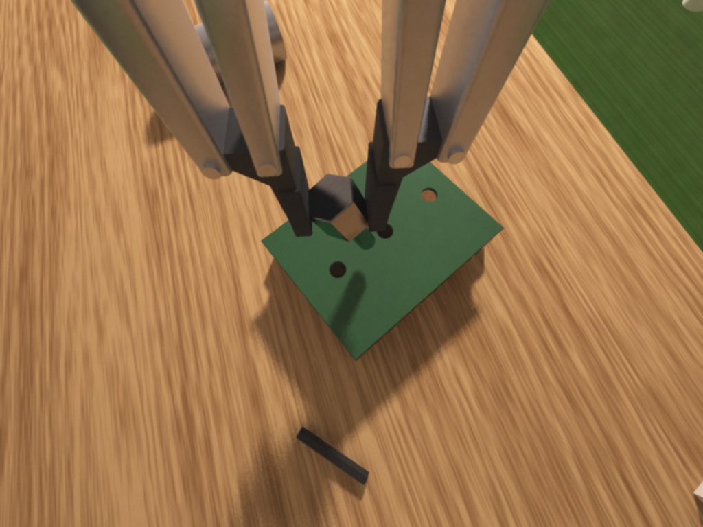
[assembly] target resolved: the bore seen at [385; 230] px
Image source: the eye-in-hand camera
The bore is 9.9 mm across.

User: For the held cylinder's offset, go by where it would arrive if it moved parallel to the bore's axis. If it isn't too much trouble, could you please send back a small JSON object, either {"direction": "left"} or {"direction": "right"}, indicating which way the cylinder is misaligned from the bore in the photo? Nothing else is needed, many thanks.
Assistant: {"direction": "left"}

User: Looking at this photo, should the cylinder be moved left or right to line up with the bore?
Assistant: It should be moved right.

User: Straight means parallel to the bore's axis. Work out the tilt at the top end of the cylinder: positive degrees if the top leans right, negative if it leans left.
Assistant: -19.3°

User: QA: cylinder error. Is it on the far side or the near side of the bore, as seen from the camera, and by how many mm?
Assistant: Near side, 13 mm

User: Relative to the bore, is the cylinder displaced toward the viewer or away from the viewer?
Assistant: Toward the viewer

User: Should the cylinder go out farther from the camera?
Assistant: Yes
